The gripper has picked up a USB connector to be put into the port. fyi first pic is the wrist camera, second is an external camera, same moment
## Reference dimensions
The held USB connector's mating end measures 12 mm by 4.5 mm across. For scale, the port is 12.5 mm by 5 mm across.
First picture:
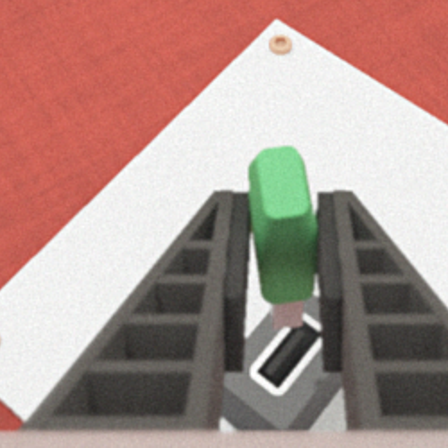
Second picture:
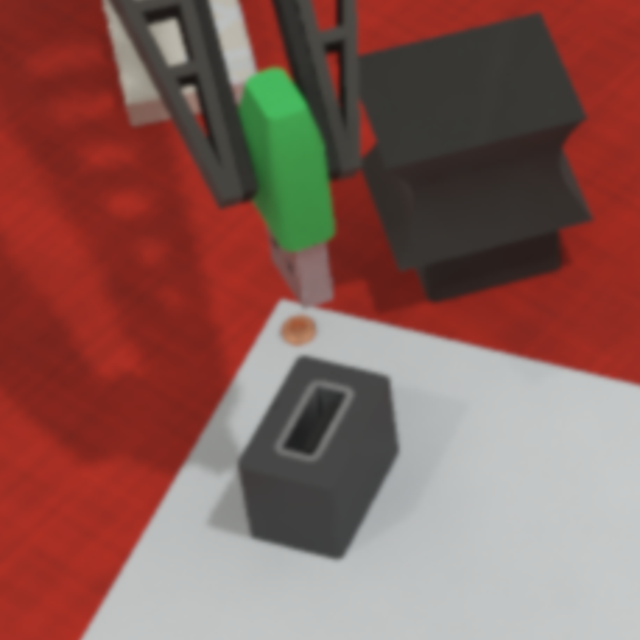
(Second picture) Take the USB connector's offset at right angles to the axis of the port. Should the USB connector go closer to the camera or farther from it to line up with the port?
Closer

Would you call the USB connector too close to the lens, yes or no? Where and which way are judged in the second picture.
No

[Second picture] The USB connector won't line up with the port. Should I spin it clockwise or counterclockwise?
Spin it 47° clockwise.

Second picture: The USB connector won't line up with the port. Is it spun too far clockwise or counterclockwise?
It's spun 47° too far counterclockwise.

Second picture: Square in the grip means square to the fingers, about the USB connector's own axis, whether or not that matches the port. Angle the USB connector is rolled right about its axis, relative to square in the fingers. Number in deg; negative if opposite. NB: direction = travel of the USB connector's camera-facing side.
9

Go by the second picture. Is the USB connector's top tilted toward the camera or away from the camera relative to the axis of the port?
away
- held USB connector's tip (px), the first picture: (282, 289)
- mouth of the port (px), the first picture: (289, 352)
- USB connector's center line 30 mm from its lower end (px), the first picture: (282, 199)
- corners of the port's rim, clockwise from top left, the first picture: (300, 316), (323, 334), (278, 390), (254, 372)
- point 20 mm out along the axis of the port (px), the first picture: (291, 301)
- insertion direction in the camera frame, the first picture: [-0.01, 0.64, 0.77]
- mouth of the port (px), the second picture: (314, 420)
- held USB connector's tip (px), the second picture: (302, 279)
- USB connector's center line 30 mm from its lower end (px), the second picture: (279, 121)
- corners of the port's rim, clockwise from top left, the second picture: (316, 385), (348, 393), (313, 456), (280, 448)
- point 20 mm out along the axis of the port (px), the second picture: (300, 330)
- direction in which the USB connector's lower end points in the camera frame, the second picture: [-0.05, 0.76, 0.65]
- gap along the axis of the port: 28.3 mm
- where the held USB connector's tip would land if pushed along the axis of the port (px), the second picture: (322, 408)
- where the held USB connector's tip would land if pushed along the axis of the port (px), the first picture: (280, 364)
